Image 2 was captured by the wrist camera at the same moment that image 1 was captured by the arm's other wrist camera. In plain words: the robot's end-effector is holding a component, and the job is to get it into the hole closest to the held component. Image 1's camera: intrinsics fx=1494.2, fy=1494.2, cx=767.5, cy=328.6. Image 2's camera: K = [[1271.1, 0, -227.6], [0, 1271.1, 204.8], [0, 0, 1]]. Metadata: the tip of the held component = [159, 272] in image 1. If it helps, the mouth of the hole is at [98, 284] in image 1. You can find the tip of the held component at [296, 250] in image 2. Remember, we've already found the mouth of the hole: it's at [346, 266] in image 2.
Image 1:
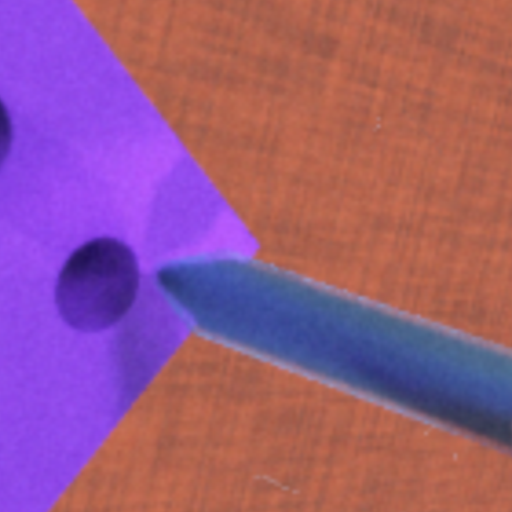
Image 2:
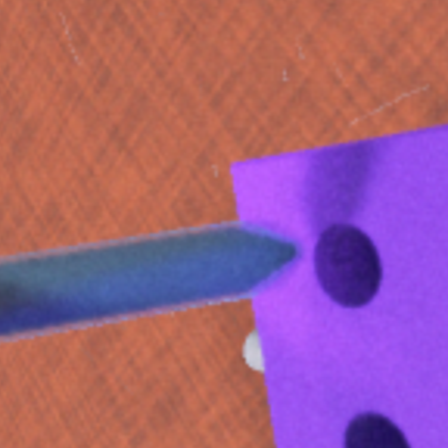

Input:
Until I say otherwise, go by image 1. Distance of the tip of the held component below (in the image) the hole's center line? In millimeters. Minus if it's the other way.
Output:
-3.2
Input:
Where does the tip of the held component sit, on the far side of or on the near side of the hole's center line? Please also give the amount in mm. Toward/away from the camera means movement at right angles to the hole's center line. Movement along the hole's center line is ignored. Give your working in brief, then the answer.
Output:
Image 1: leading end at [159, 272], hole at [98, 284]
Image 2: leading end at [296, 250], hole at [346, 266]
Let g be the gap along the axis, d the offset away from image 1's camera, and s the offset downward in image 1
s ≈ -3.2 mm
In image 1 it looks 4.6 mm out along the axis: 0.68 g + 0.73 d + 0.01 s = 4.6
In image 2 it looks -2.8 mm across the axis (down is positive): -0.96 d - 0.28 s = -2.8
Solving: g = 2.7 mm, d = 3.8 mm
Answer: 3.8 mm to the far side
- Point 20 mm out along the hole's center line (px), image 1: [250, 342]
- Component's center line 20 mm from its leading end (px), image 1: [311, 328]
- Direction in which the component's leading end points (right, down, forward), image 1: [-0.87, -0.27, 0.41]
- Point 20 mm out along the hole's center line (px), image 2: [205, 291]
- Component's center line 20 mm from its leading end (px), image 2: [155, 273]
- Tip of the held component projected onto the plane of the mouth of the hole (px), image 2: [313, 247]
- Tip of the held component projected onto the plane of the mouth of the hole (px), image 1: [140, 265]
